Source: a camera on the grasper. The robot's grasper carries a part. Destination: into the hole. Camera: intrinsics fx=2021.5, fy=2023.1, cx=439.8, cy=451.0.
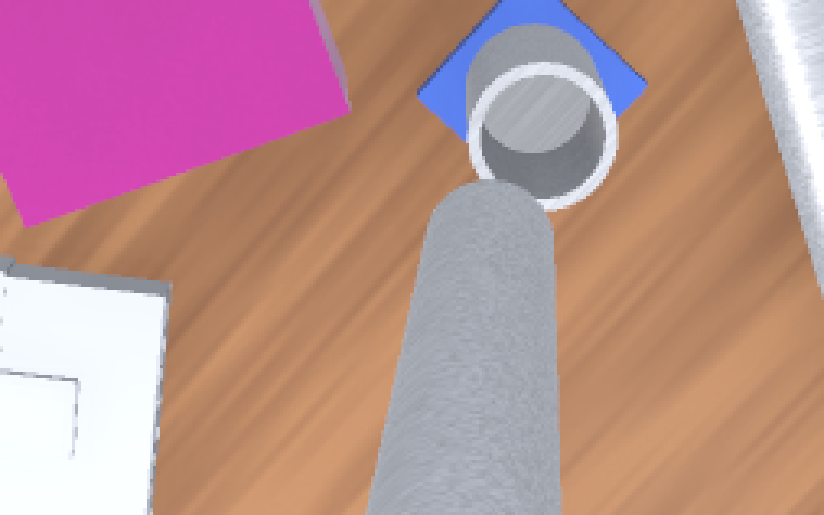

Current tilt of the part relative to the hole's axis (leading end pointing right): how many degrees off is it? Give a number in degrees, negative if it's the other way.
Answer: 2.6
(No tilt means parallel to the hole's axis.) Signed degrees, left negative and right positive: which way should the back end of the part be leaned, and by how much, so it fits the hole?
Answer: +2.6°
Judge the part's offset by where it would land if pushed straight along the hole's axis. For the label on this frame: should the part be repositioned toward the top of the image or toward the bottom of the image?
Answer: Top
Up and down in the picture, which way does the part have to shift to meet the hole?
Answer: Up
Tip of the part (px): [489, 242]
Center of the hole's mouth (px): [542, 137]
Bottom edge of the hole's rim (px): [541, 198]
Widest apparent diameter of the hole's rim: 126 px
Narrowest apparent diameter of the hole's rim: 122 px
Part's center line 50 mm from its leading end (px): [476, 390]
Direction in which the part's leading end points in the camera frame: [0.05, -0.34, 0.94]
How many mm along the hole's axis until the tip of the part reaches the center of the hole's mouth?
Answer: Unclear when looking along the axis: probably 6 to 30 mm. A look from the side would settle it.
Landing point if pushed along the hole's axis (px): [485, 200]
